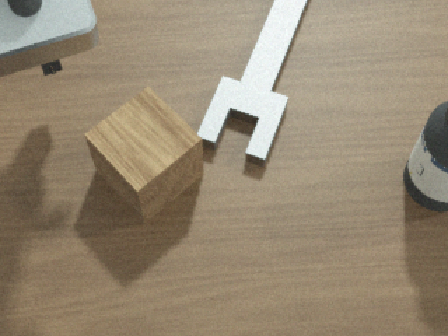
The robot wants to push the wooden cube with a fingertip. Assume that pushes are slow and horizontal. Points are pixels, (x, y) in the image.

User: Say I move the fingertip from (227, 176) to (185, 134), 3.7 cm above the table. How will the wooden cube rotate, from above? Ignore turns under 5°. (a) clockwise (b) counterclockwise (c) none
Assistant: b
